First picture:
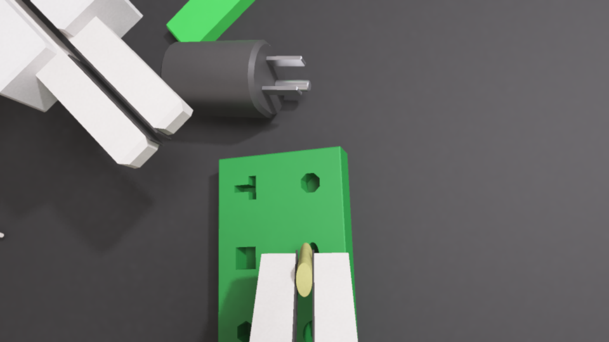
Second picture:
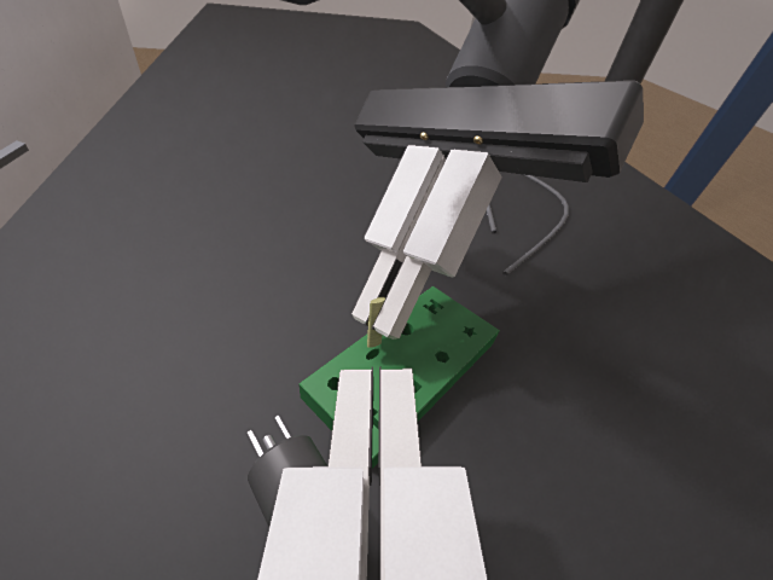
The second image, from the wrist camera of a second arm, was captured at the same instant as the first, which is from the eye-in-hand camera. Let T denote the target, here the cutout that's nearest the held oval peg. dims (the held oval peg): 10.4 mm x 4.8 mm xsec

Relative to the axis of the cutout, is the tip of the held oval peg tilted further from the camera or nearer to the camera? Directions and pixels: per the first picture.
Further
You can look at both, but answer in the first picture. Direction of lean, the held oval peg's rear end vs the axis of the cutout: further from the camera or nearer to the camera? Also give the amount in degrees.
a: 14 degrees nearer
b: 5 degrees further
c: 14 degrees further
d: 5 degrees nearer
a
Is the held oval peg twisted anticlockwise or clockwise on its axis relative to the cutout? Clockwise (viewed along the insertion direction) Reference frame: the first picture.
Clockwise
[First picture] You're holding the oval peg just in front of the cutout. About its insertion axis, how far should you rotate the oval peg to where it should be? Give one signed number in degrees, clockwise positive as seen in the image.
-3°
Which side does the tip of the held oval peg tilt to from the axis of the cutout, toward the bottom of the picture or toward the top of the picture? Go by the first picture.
Up
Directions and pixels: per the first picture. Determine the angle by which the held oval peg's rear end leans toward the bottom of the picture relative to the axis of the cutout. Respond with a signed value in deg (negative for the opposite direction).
15
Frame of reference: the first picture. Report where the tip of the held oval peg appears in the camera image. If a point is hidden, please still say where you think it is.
[306, 256]
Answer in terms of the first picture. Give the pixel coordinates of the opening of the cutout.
[313, 256]
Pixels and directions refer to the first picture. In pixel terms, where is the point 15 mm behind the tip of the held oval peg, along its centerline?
[305, 268]
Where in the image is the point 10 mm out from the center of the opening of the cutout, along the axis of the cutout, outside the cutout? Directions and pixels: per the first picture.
[305, 256]
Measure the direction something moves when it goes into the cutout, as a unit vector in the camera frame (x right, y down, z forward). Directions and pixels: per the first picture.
[0.30, 0.17, 0.94]
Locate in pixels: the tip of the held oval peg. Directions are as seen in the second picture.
[374, 343]
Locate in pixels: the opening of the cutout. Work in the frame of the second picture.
[372, 354]
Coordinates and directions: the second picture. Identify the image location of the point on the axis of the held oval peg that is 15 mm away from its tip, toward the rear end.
[376, 320]
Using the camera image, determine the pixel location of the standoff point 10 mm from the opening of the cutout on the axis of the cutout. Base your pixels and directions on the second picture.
[374, 343]
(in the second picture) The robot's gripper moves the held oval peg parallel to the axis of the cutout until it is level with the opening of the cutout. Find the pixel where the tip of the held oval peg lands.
[372, 354]
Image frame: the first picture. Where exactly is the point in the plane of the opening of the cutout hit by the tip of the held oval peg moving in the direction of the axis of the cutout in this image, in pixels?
[313, 256]
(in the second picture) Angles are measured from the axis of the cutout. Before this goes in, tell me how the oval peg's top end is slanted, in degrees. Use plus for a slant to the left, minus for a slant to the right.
+3°
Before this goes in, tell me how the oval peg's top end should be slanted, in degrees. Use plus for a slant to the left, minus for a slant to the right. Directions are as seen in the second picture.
-3°
